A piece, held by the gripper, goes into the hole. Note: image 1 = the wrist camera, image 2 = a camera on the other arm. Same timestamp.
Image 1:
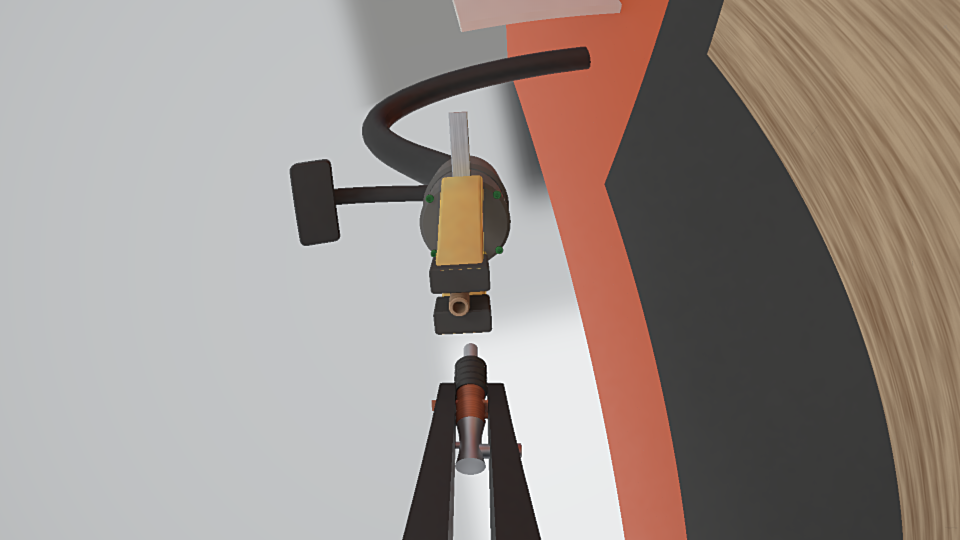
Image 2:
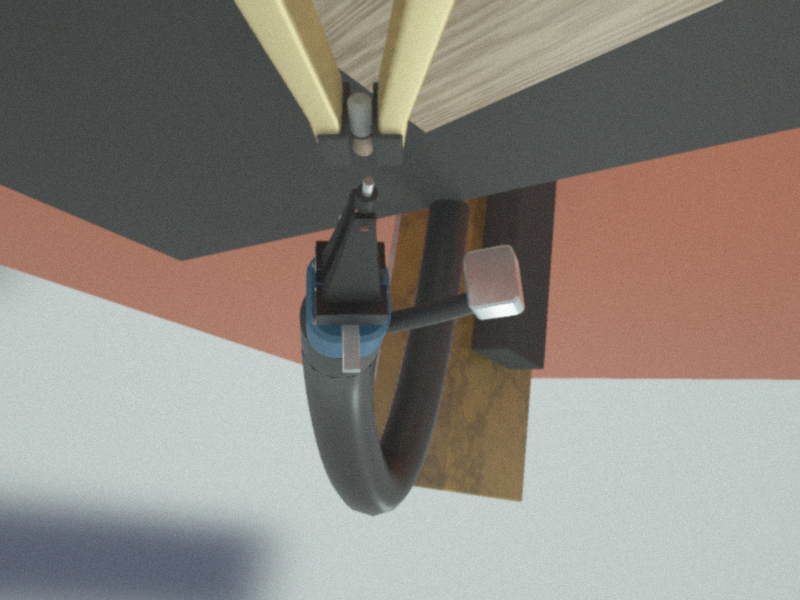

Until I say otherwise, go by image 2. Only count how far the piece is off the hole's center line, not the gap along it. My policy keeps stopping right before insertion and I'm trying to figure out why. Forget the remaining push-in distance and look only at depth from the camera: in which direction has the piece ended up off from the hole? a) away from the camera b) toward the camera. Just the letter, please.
a

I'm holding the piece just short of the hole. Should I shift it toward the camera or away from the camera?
I should shift it toward the camera.

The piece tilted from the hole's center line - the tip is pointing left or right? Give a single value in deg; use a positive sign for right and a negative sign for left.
8.3

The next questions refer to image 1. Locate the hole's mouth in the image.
(459, 307)

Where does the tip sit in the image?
(470, 348)

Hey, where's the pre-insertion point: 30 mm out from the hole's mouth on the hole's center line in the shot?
(456, 354)

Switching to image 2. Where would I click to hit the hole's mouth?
(364, 147)

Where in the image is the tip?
(368, 181)

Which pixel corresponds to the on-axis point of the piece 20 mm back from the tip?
(364, 207)

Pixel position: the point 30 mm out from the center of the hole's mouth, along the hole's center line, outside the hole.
(368, 194)

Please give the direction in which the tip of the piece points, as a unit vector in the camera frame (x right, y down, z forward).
[0.14, -0.34, -0.93]

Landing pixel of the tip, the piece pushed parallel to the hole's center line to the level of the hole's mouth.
(364, 137)

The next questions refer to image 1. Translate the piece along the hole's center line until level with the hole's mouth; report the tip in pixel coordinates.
(470, 306)
